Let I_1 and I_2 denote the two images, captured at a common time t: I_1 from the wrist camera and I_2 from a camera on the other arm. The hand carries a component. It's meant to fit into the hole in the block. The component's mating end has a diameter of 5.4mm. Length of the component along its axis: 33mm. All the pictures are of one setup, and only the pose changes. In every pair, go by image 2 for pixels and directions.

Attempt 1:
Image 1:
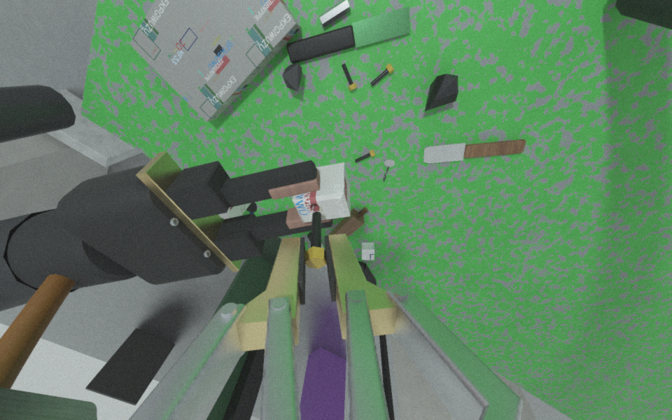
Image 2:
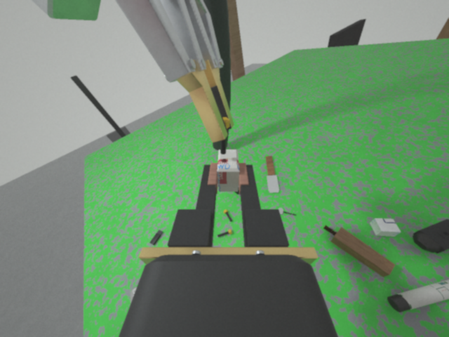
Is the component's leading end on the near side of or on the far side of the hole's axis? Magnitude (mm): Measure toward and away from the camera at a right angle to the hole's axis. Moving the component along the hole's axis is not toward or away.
Far side, 2 mm

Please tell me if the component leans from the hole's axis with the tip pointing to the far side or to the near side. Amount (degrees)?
Near side, 4°

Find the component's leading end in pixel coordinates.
(223, 153)

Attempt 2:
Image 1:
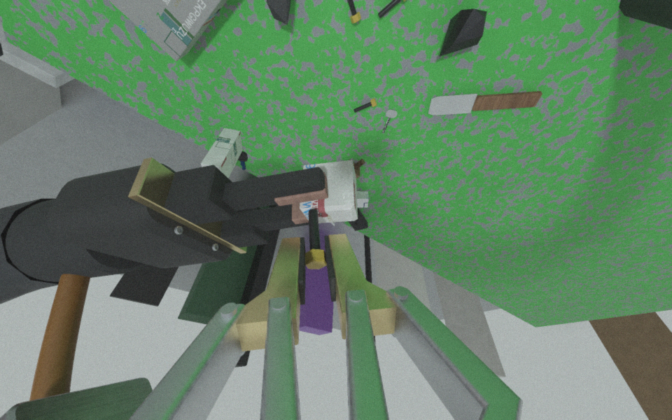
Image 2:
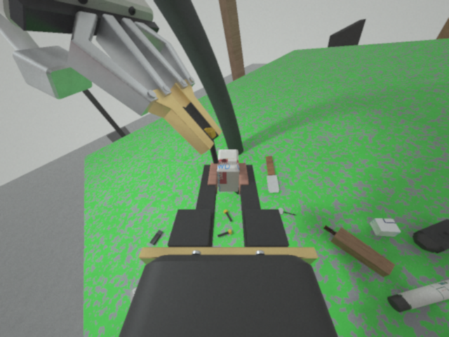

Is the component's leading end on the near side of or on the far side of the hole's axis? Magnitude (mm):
Near side, 3 mm

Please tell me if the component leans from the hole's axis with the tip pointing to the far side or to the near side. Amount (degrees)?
Near side, 9°

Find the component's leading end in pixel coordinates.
(216, 162)

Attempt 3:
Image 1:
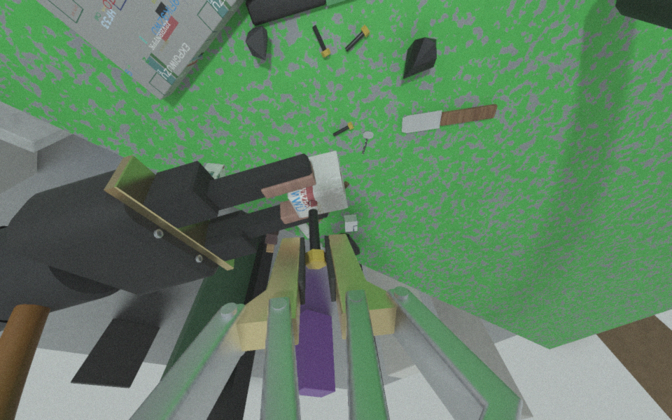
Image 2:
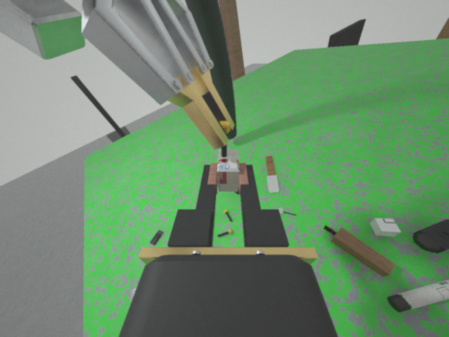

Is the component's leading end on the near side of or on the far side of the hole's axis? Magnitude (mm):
0 mm

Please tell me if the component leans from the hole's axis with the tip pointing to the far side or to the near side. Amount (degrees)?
0°

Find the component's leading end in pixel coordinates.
(224, 155)

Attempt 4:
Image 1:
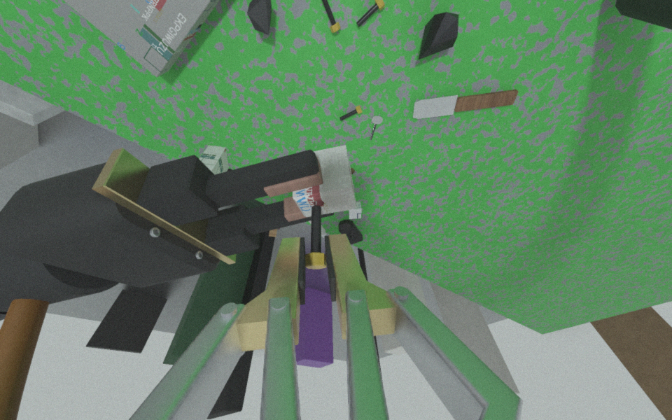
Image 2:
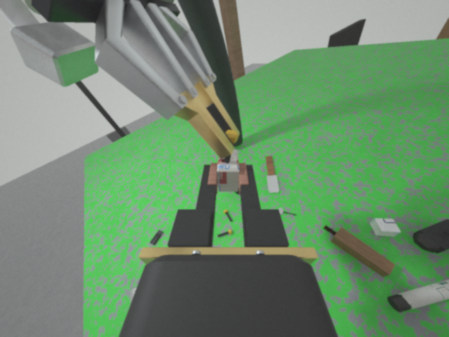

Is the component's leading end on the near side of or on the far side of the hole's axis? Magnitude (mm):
Near side, 2 mm

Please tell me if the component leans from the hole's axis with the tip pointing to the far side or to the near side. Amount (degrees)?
Far side, 4°

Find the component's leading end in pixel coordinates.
(226, 161)

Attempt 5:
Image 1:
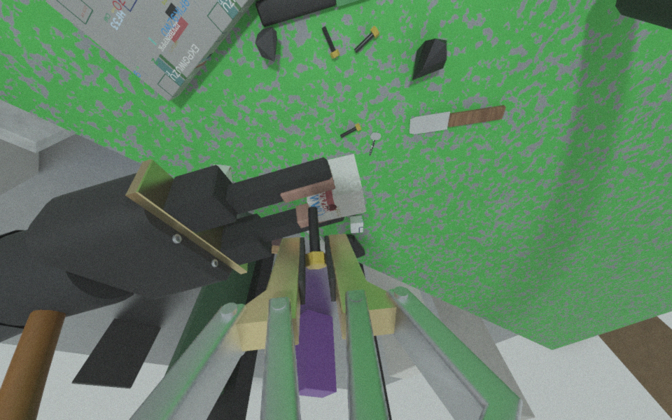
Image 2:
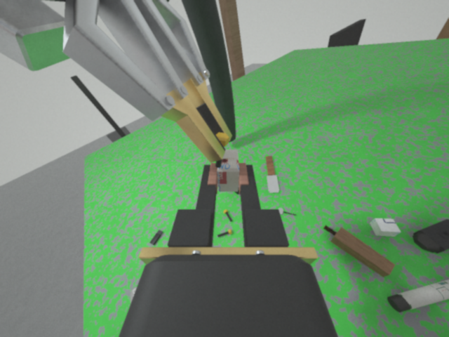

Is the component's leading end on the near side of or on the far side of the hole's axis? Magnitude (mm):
Near side, 10 mm

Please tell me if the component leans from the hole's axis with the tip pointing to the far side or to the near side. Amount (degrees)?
Far side, 2°

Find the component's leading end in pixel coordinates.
(218, 166)
